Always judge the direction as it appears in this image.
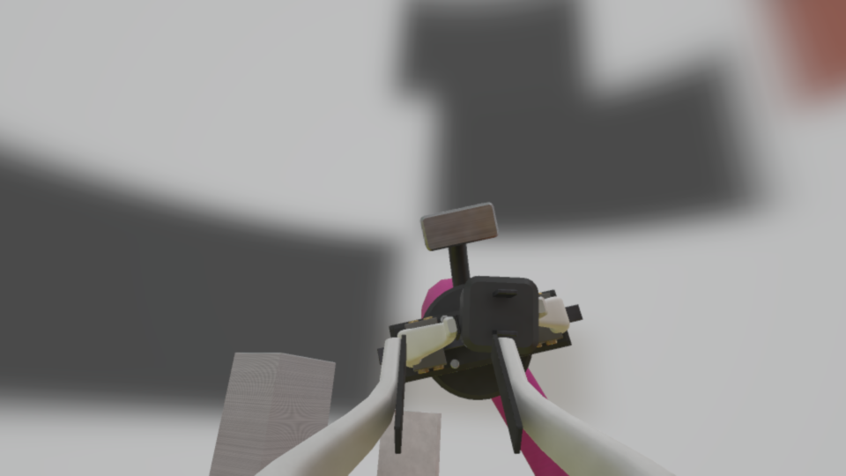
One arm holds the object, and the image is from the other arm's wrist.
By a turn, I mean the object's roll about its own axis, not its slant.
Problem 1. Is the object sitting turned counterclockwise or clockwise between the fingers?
Clockwise
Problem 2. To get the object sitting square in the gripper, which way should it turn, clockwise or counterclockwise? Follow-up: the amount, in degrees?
15° counterclockwise
